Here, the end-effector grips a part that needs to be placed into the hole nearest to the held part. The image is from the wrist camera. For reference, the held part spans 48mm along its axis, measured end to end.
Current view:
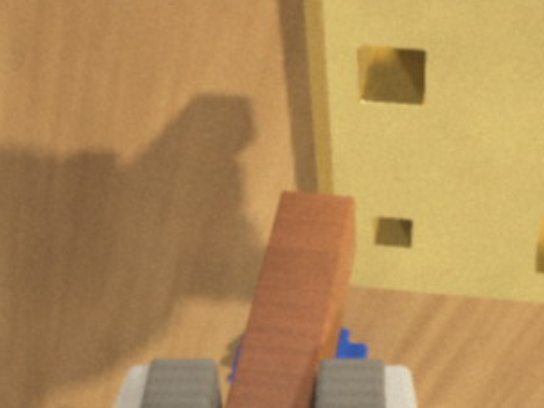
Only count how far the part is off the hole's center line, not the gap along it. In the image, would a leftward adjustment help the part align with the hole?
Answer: No
